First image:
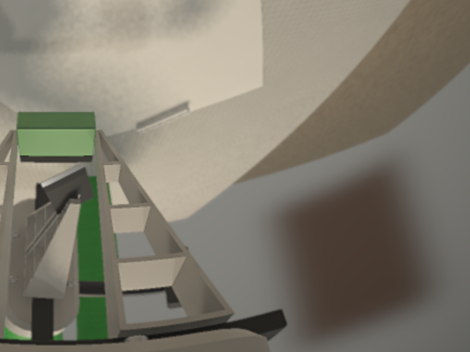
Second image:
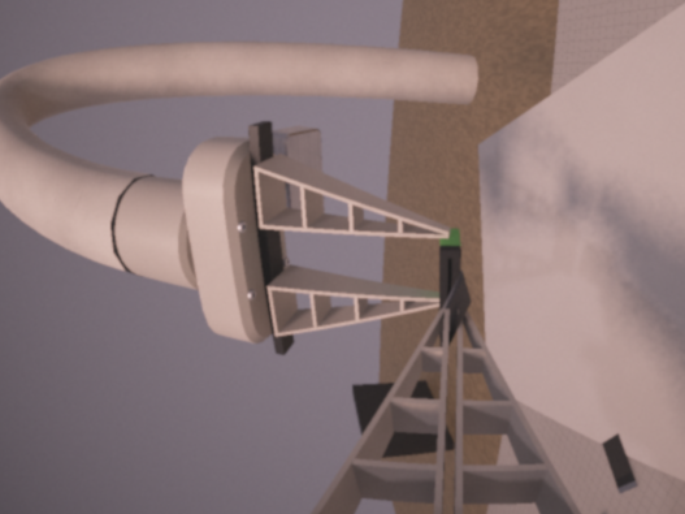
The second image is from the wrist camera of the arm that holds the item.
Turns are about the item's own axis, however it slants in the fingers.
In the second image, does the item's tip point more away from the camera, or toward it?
away
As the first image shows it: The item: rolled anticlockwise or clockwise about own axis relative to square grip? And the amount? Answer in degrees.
anticlockwise, 23°
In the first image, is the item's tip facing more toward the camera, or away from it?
toward
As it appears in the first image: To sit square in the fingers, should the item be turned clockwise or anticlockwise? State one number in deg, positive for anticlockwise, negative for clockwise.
-23
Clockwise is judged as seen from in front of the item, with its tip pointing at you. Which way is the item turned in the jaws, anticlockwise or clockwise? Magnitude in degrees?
anticlockwise, 23°
